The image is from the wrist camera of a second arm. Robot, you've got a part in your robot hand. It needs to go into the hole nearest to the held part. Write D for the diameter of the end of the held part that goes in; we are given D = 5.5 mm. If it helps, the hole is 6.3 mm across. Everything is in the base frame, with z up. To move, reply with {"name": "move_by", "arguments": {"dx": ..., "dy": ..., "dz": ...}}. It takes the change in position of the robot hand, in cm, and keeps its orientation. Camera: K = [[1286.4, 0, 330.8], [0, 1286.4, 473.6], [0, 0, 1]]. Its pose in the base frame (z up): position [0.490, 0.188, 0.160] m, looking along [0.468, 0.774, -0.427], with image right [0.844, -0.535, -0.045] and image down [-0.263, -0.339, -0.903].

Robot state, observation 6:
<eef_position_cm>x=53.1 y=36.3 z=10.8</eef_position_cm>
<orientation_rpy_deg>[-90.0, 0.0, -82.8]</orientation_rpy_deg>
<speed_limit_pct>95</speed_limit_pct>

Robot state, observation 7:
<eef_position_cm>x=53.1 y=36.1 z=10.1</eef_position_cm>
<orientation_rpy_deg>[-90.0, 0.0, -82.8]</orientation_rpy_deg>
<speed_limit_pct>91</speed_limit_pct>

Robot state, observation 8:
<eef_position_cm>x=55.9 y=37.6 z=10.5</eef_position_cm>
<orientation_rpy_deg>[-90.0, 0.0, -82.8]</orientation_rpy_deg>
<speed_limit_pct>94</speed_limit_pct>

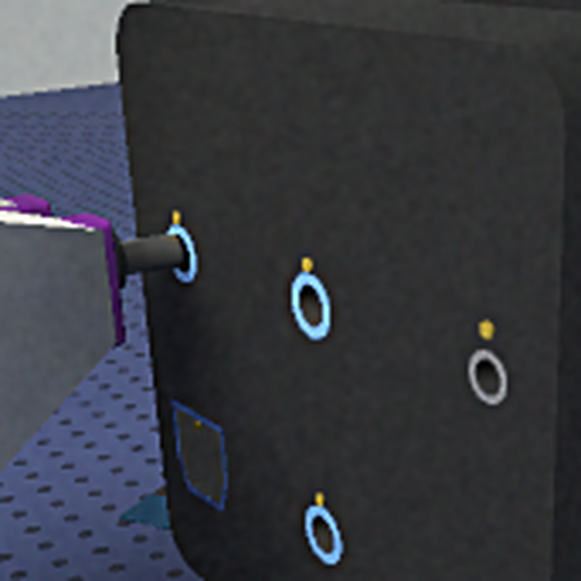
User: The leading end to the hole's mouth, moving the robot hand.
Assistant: {"name": "move_by", "arguments": {"dx": 0.0, "dy": 0.0, "dz": -0.1}}
